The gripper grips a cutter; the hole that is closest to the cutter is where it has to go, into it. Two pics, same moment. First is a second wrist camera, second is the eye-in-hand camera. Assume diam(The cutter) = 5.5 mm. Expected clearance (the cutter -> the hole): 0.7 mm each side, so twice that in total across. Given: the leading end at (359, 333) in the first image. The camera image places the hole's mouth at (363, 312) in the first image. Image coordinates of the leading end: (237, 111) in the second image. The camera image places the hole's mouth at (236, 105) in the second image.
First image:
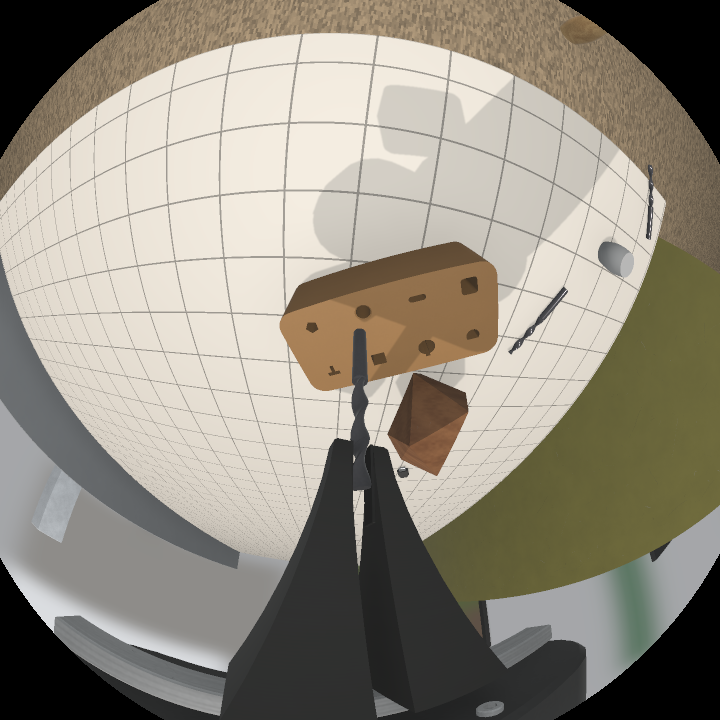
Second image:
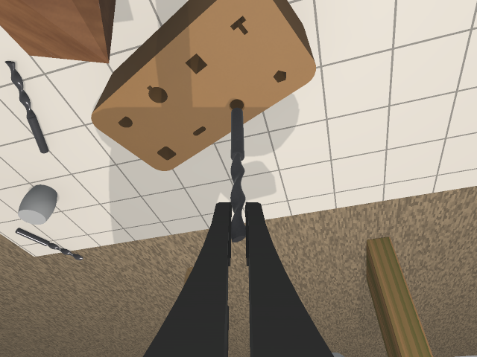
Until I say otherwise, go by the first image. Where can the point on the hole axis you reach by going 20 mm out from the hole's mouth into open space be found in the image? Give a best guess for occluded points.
(364, 336)
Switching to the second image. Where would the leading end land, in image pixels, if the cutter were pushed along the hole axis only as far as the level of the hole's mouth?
(237, 98)
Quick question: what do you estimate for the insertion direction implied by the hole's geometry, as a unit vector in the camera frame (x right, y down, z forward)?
[0.00, -0.74, 0.68]
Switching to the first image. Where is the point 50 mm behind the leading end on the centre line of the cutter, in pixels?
(360, 428)
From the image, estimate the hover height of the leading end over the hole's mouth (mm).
11.1 mm
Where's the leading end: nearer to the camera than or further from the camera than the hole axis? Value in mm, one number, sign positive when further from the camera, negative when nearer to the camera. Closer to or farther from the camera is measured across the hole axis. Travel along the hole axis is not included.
4.0
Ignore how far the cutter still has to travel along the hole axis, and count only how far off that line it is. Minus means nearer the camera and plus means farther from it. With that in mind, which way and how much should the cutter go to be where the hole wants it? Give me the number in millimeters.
-4.0 mm
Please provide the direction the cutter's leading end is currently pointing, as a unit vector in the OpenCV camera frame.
[0.00, -0.62, 0.79]
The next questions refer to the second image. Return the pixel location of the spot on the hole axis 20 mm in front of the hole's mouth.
(236, 131)
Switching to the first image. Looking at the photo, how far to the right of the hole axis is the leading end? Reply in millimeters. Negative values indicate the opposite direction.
-2.0
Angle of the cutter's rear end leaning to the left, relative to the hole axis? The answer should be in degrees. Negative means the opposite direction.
1
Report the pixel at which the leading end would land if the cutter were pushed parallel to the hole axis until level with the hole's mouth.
(359, 320)
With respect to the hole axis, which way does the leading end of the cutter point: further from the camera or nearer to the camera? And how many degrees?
0°
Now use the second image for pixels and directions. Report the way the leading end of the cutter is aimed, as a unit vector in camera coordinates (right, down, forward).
[-0.01, -0.74, 0.68]
